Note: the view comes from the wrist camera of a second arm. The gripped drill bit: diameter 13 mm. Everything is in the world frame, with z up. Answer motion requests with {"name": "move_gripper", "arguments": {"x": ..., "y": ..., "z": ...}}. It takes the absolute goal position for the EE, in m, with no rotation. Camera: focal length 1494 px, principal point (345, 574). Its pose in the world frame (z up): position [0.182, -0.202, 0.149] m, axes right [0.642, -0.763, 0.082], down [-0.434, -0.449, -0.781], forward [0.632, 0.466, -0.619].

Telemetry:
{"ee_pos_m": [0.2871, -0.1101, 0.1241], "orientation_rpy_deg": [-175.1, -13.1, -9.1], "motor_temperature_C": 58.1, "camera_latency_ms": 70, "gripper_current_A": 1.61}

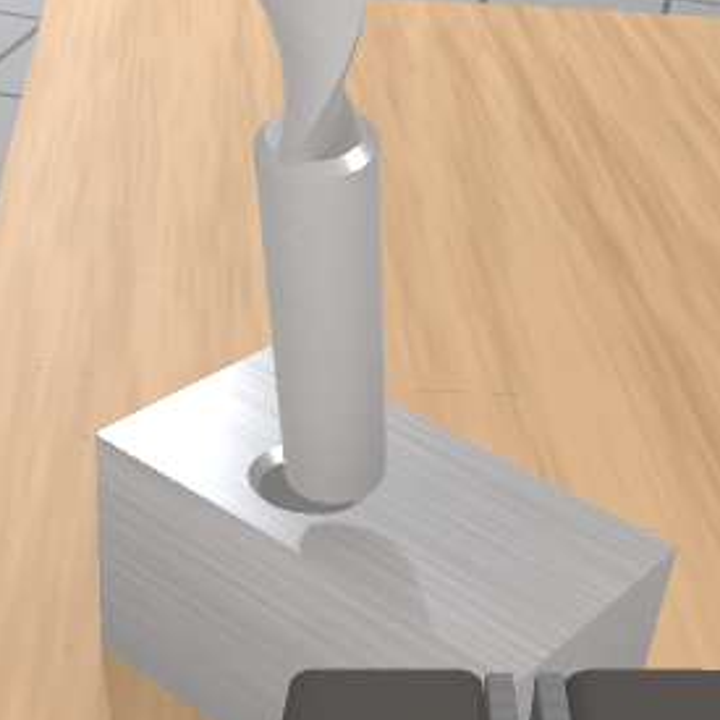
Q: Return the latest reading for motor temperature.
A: 58.1 C
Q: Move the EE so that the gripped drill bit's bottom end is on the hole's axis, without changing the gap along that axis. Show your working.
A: Now at [0.2871, -0.1101, 0.1241]
Move by [0.0012, 0.0051, 0.0000]
x: 0.2871 + 0.0012 = 0.2883
y: -0.1101 + 0.0051 = -0.1050
z: 0.1241 + 0.0000 = 0.1241
Answer: {"name": "move_gripper", "arguments": {"x": 0.2883, "y": -0.1050, "z": 0.1241}}
